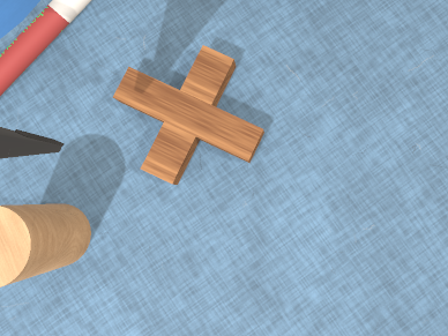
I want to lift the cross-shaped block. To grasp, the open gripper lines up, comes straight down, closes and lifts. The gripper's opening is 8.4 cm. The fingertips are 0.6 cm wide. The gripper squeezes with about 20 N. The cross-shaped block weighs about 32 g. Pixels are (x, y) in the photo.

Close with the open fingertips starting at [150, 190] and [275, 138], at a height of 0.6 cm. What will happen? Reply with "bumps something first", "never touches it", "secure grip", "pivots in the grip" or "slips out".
slips out
